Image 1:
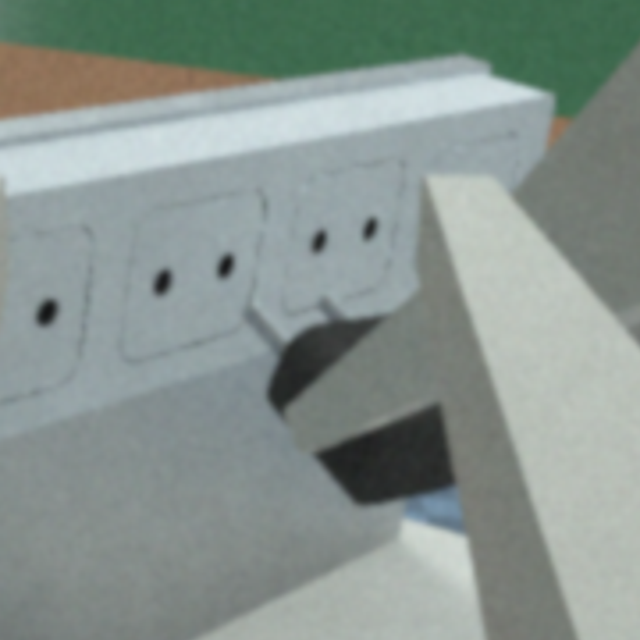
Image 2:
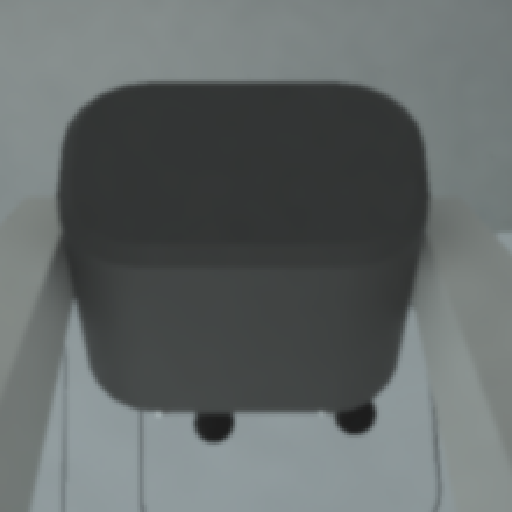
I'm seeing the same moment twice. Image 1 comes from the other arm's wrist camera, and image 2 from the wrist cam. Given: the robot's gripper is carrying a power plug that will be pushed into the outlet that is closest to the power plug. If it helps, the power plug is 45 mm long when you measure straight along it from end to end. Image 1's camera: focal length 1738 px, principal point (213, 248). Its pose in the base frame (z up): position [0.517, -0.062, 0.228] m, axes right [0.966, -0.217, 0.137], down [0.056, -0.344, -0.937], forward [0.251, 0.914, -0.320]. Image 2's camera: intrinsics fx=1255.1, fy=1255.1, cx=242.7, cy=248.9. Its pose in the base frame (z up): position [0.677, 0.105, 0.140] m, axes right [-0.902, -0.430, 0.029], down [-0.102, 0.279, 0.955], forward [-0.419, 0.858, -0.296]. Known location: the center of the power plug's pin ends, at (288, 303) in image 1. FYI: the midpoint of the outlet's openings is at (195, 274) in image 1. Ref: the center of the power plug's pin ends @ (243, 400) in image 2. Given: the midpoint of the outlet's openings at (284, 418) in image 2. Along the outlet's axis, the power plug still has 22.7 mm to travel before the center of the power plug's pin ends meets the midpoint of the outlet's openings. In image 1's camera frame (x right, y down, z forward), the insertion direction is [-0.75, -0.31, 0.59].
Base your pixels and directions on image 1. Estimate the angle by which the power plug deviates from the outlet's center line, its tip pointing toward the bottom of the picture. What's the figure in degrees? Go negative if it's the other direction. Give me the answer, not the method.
-20.4
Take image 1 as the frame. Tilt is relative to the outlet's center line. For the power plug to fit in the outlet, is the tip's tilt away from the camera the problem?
Yes
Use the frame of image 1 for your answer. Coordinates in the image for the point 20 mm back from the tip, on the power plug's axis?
(349, 370)
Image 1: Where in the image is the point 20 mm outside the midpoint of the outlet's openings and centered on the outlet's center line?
(272, 307)
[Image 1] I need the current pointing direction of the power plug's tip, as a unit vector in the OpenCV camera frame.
[-0.54, -0.60, 0.60]
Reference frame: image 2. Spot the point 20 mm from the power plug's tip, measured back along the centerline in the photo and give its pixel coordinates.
(243, 309)
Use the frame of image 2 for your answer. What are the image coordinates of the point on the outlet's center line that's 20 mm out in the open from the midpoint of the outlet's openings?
(257, 391)
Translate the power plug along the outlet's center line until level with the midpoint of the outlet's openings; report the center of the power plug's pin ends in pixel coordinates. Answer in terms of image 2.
(275, 429)
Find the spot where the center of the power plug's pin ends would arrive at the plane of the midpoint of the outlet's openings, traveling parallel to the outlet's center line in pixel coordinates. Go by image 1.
(200, 266)
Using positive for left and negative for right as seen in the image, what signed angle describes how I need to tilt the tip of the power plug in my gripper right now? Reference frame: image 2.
-10.4°
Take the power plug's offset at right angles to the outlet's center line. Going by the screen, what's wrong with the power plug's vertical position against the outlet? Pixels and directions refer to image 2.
It's low
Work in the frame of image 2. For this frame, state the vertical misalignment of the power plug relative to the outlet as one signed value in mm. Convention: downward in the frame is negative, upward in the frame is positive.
-1.5 mm
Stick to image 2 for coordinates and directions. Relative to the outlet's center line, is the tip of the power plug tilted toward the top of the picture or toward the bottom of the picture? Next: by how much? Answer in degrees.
17.5° down
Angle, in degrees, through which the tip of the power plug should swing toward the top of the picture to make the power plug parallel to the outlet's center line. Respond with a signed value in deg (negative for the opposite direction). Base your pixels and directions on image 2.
17.5
